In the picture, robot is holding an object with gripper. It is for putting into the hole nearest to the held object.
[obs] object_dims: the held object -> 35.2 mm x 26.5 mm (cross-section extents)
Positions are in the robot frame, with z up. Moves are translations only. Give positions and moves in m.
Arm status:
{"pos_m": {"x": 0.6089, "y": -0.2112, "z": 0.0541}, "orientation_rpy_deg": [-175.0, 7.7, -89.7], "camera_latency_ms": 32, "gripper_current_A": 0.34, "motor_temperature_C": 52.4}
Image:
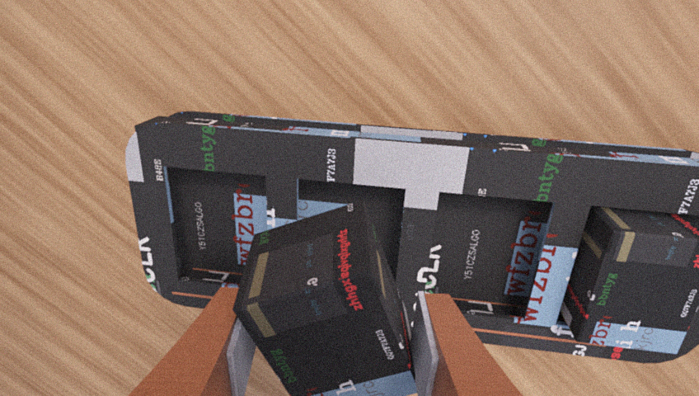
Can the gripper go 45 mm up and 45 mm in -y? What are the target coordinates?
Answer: {"x": 0.6089, "y": -0.2562, "z": 0.0991}

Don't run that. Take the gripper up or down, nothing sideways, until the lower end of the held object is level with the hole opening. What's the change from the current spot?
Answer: {"x": 0.0000, "y": 0.0000, "z": -0.0230}
